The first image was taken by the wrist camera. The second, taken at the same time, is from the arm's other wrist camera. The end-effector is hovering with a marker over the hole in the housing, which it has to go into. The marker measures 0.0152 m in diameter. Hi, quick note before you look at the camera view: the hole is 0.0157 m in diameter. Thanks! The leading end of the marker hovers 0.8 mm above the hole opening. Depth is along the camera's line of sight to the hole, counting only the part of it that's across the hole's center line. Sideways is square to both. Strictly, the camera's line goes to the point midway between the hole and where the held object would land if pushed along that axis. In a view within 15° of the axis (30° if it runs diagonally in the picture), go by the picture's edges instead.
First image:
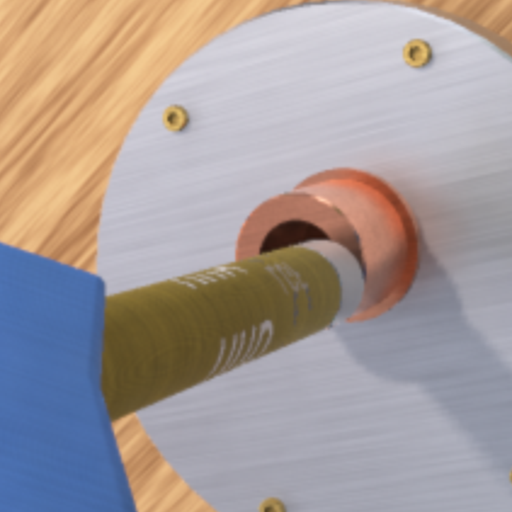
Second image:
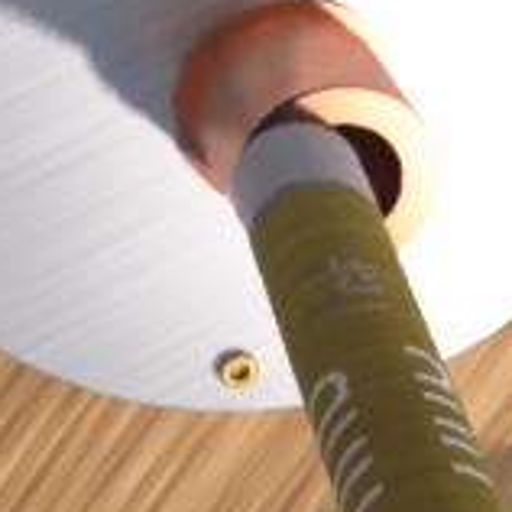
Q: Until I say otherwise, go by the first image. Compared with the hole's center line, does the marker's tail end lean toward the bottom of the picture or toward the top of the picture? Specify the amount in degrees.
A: up, 1 degree
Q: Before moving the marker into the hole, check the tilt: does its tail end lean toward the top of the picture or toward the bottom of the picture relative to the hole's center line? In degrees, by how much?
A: up, 1 degree
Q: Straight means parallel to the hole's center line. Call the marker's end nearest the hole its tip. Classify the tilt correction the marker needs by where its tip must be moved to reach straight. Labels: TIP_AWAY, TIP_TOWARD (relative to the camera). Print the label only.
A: TIP_TOWARD
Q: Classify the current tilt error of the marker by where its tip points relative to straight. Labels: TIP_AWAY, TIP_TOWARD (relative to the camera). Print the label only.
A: TIP_AWAY
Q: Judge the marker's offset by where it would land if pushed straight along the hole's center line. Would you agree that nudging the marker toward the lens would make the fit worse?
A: Yes
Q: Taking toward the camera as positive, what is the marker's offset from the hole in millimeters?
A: 3.6 mm
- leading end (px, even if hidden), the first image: x=324, y=282
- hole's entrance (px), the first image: x=298, y=263
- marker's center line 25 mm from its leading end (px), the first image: x=276, y=298
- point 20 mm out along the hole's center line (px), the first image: x=250, y=282
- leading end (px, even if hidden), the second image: x=295, y=175
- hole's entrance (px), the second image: x=340, y=183
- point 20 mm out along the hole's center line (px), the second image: x=389, y=259
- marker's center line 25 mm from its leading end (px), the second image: x=338, y=289
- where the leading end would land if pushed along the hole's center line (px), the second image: x=293, y=172
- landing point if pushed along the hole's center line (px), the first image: x=325, y=281
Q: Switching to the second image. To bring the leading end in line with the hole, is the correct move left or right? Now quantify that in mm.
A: right, 4.1 mm
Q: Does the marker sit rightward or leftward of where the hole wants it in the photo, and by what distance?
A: Leftward, 4.1 mm
